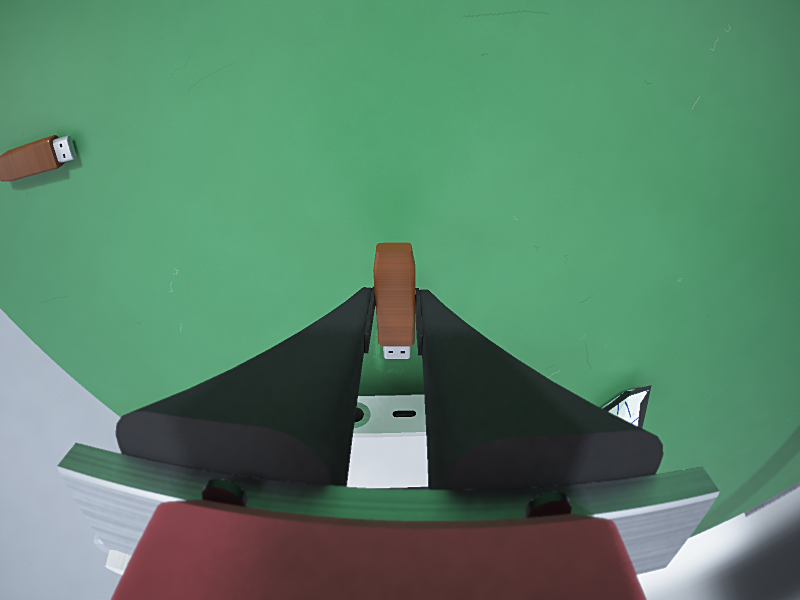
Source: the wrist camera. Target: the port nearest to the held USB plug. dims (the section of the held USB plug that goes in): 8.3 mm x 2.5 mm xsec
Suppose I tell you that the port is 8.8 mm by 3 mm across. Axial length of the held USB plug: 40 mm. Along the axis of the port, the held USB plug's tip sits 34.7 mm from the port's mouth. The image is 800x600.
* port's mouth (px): (404, 413)
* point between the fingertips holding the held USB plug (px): (395, 295)
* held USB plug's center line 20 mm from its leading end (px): (395, 307)
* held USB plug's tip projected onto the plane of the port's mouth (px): (399, 419)
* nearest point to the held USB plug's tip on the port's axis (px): (403, 350)
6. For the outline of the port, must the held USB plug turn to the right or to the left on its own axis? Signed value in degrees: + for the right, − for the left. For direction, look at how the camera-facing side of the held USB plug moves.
2
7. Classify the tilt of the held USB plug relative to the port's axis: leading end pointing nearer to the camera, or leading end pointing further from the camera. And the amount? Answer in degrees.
0°
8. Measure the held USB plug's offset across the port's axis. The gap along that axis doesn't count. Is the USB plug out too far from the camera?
No
